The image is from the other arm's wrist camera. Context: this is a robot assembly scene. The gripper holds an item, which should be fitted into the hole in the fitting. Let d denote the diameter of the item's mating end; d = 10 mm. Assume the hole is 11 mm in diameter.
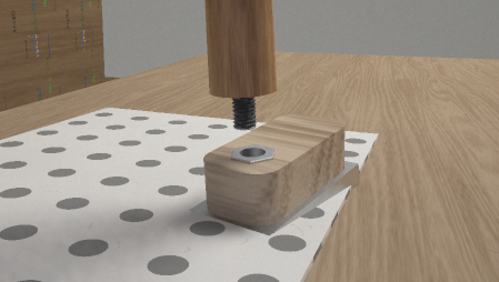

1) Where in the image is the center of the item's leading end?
(245, 127)

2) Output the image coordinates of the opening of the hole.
(252, 152)

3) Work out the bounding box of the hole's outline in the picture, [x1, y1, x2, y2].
[239, 147, 265, 157]

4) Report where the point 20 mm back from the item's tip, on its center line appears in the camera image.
(242, 79)

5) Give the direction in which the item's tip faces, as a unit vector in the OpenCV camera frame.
[0.06, 0.97, 0.25]

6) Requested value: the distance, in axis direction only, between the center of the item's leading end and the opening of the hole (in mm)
11.2

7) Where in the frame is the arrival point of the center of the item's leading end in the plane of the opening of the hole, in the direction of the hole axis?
(246, 152)

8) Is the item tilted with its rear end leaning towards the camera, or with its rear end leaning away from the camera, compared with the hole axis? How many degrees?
4° away

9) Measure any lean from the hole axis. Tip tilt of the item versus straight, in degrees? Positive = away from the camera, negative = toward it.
-4°

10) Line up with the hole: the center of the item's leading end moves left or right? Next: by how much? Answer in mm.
2.7 mm right
